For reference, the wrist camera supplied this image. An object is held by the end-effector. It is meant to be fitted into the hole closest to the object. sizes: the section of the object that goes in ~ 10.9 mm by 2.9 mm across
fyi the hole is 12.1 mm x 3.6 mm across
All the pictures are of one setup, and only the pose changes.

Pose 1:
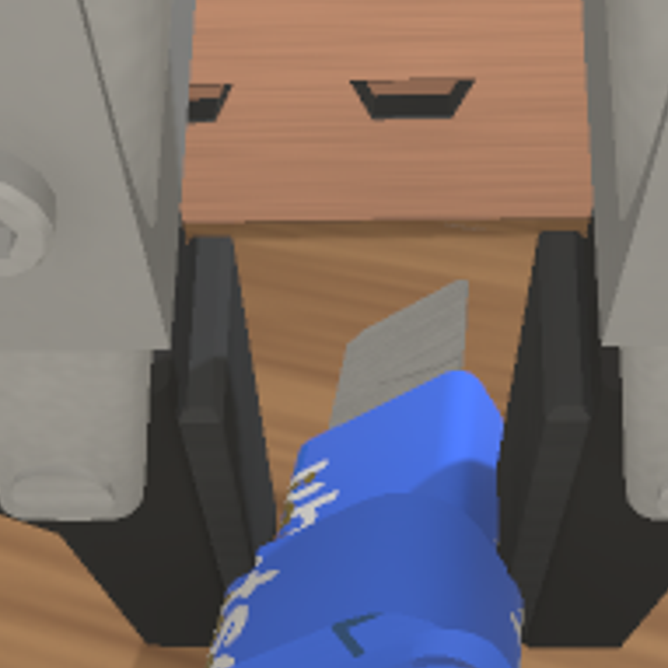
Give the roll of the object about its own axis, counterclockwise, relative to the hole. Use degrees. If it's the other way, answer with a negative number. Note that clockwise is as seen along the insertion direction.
32
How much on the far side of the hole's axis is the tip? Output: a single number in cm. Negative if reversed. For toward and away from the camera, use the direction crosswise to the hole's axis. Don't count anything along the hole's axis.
-0.2
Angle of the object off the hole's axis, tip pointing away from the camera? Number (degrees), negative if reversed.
4
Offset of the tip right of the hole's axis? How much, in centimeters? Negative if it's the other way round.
0.0
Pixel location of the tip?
(417, 317)
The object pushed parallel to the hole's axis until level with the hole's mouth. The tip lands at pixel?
(411, 84)

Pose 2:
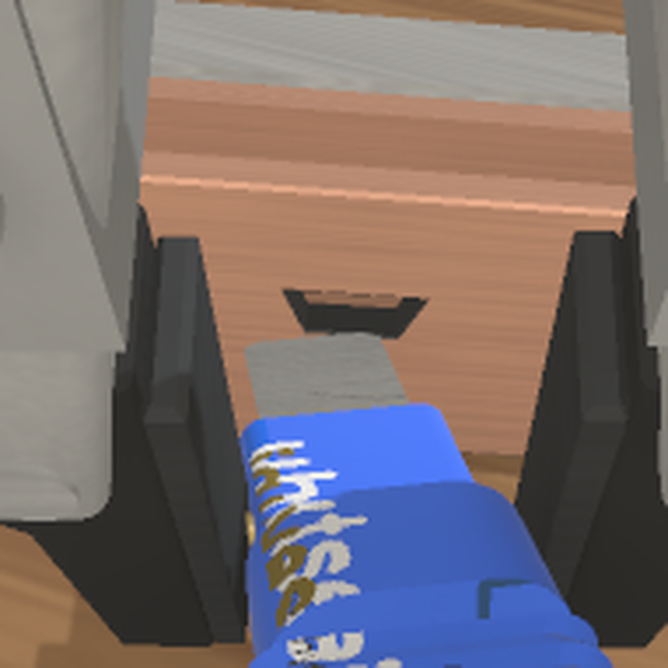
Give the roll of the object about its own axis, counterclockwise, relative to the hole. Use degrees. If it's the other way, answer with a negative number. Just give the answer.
6
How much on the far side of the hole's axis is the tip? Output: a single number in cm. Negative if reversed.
-0.1
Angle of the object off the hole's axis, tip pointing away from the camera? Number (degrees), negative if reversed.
6
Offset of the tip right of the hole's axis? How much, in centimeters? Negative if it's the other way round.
-0.4
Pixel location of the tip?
(309, 350)
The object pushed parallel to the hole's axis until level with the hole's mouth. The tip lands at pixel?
(311, 300)

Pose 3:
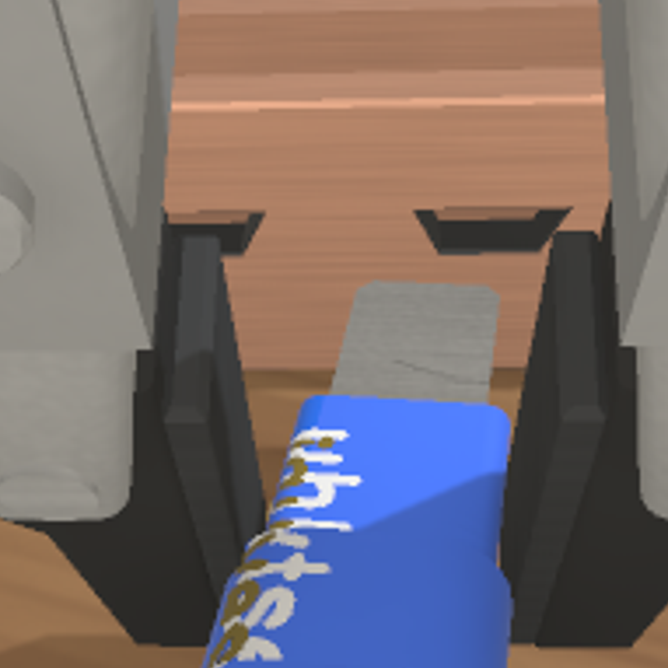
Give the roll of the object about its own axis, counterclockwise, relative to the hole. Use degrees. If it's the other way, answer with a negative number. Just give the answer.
0
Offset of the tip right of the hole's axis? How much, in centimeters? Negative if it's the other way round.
-0.5
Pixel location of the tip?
(429, 296)
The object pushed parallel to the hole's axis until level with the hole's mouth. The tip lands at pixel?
(427, 237)

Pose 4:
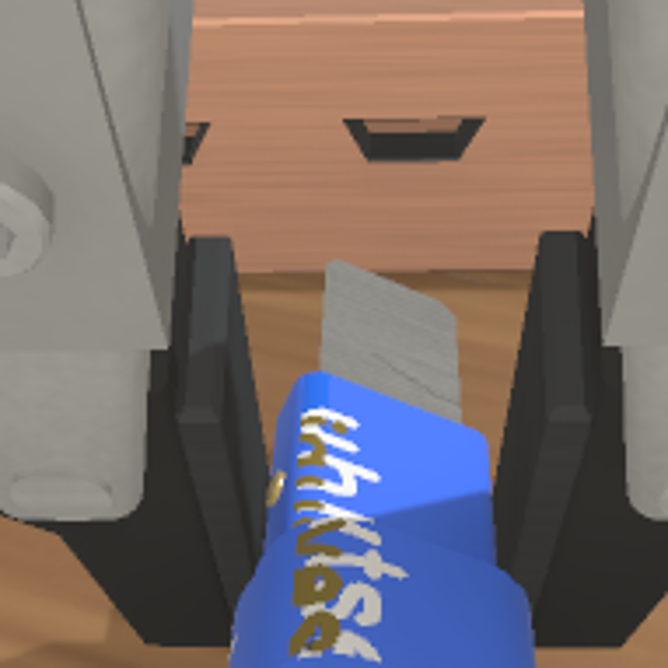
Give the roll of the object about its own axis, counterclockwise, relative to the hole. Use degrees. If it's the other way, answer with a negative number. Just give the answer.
-25
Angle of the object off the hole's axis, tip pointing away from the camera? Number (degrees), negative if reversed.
0
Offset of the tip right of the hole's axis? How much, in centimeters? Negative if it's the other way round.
-0.3
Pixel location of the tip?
(383, 292)
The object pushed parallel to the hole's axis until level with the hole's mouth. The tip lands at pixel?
(385, 140)

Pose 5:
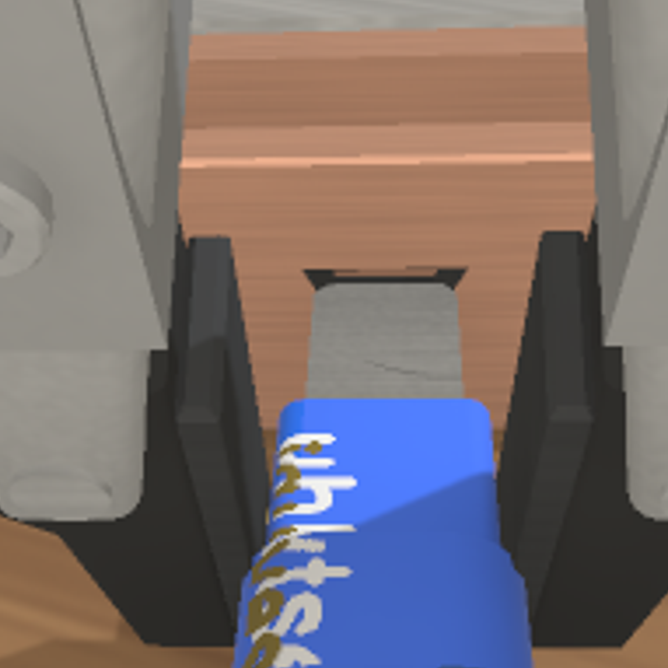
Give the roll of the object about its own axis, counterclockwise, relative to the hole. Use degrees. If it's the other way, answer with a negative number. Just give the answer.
0
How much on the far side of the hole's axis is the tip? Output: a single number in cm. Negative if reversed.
0.0
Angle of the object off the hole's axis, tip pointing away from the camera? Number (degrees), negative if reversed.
0
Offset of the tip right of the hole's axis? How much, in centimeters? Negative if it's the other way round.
0.0
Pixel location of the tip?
(384, 296)
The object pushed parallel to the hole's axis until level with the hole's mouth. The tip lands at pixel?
(384, 292)

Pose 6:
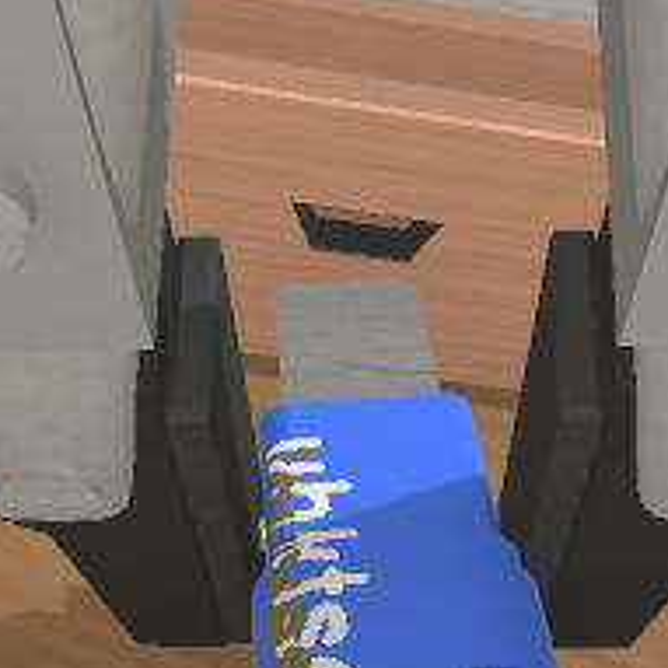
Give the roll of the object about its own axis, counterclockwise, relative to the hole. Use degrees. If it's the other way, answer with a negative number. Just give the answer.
10
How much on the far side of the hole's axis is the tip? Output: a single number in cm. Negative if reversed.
-0.1
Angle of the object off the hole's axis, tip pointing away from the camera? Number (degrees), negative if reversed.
-1
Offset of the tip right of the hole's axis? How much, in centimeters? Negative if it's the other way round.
-0.1
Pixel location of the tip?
(343, 294)
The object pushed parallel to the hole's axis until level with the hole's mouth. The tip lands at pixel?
(347, 222)

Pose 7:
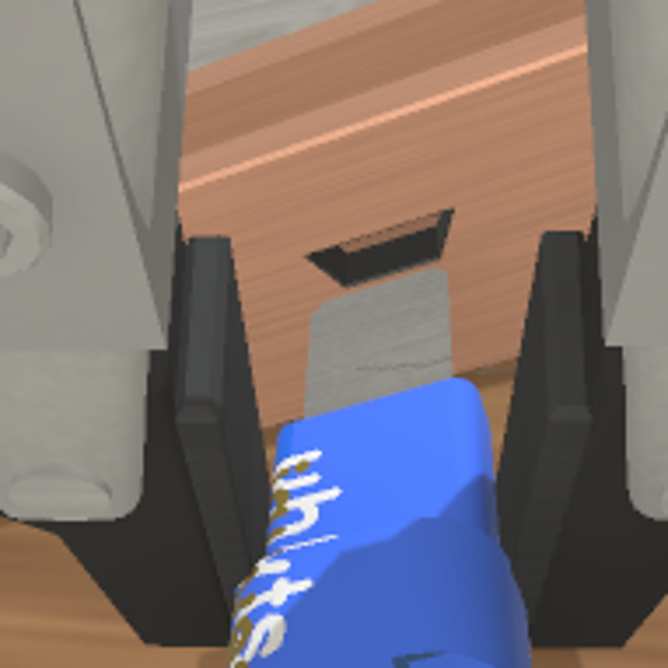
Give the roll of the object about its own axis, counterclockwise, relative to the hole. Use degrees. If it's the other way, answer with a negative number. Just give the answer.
0
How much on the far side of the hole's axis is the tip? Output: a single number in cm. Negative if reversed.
0.0
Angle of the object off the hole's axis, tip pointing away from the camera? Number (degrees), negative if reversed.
0
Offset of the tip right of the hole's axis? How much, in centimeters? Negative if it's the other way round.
0.0
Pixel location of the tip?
(383, 296)
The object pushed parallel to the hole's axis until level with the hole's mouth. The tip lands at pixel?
(384, 251)

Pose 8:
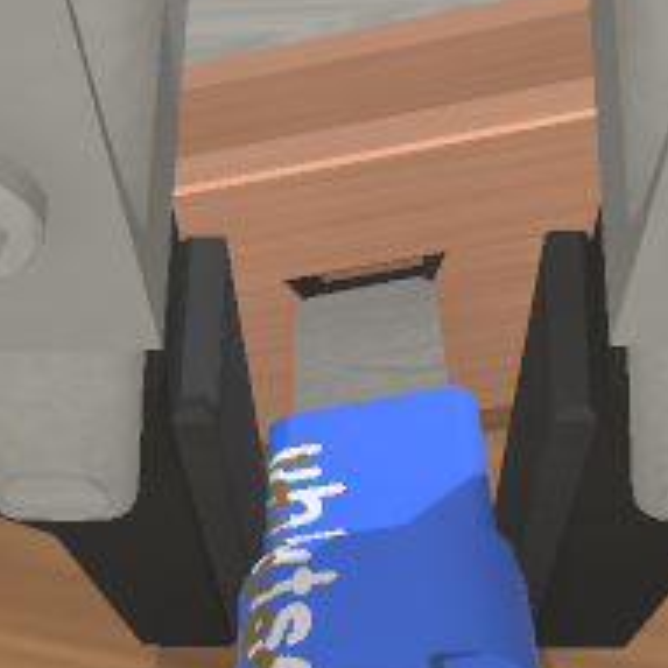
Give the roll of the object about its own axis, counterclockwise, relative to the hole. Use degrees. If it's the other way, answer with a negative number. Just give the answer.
0
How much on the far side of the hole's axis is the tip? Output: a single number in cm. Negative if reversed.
0.0
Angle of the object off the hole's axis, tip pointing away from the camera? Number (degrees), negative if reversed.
1
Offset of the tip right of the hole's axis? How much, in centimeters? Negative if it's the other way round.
0.0
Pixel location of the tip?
(366, 300)
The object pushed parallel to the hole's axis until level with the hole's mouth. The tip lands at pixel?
(366, 292)
